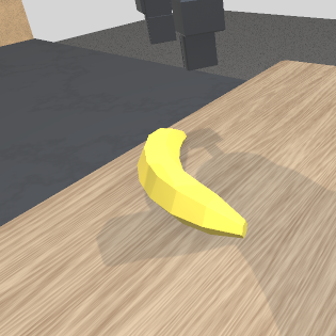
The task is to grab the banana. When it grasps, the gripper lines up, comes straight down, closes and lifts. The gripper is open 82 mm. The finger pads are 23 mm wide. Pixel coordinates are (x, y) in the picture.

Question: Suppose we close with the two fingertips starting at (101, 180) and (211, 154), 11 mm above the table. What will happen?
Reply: It's held firmly, and lifts cleanly.
